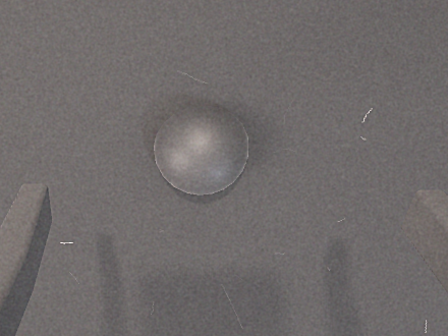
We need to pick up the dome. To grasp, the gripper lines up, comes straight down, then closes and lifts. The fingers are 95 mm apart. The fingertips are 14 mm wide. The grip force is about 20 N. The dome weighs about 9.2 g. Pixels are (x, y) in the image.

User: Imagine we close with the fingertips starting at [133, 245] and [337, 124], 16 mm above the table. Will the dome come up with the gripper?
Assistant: No.
